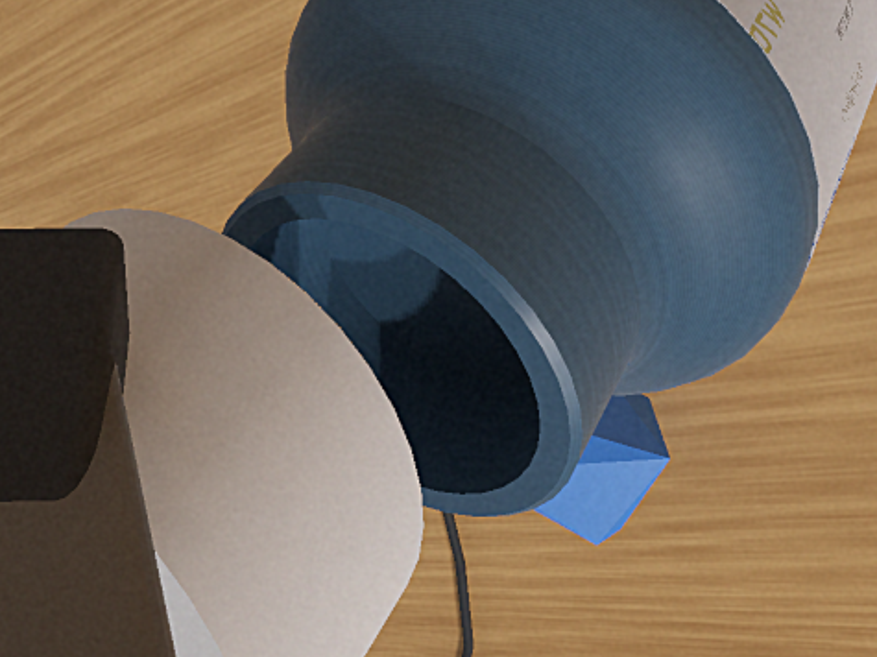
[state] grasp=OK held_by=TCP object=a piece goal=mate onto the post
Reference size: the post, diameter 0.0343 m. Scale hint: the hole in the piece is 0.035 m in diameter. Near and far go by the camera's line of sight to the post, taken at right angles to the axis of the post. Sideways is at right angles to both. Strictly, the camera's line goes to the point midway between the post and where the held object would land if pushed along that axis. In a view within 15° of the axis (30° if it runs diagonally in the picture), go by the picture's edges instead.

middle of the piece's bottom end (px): (206, 421)
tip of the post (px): (379, 360)
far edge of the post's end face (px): (311, 440)
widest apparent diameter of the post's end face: 413 px
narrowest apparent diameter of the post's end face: 236 px
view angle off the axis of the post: 55°
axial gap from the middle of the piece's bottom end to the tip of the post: 11.3 mm
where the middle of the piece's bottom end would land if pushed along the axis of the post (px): (283, 328)
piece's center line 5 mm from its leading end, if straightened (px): (168, 467)

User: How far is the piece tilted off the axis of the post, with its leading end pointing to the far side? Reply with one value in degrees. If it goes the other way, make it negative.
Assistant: 7

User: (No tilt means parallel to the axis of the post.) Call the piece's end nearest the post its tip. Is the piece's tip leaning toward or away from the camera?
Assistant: It's leaning away from the camera.

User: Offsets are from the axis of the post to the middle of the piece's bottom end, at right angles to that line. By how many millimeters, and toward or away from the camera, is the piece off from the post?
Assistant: 5.7 mm away from the camera.

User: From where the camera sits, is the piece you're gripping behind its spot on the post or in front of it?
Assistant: Behind

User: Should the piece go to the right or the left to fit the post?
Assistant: It should go to the right.

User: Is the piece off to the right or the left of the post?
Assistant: It's off to the left.
